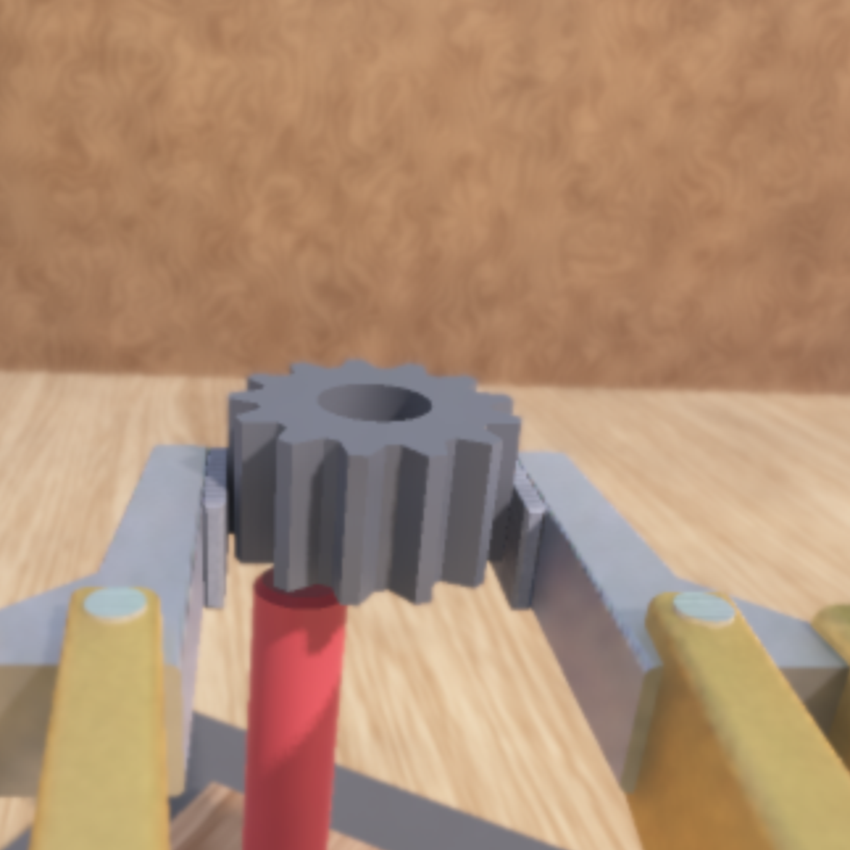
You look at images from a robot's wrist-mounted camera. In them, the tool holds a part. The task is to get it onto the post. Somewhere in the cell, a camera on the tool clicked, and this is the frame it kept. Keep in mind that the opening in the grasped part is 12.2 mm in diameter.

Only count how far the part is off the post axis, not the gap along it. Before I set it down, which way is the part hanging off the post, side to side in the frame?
Right
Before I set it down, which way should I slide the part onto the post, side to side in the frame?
Left
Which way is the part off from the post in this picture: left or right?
right
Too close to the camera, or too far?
Too close.
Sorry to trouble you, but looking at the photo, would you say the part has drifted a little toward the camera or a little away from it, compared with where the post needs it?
toward
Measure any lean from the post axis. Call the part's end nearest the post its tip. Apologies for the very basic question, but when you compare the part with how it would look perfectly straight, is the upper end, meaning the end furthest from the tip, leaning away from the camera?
No
